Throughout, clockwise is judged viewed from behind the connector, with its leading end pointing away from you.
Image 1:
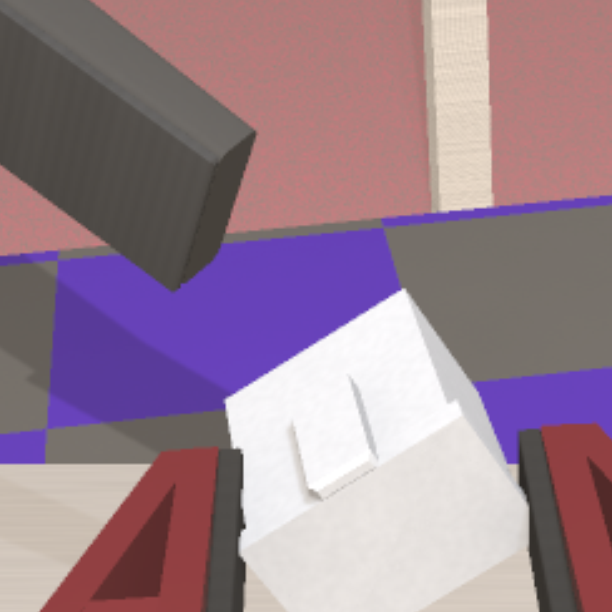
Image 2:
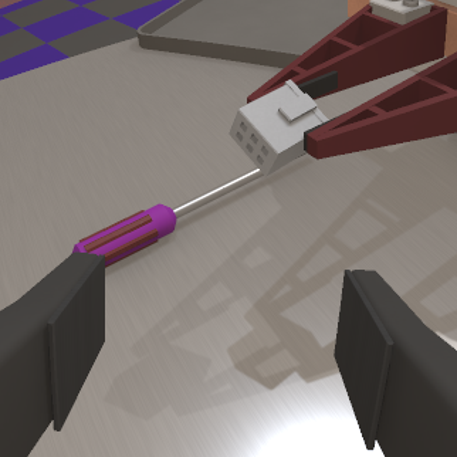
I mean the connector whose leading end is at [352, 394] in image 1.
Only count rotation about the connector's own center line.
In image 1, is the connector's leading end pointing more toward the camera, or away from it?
Away
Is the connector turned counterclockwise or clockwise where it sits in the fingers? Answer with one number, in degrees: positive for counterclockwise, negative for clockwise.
+28
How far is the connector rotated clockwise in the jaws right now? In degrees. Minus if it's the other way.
-28
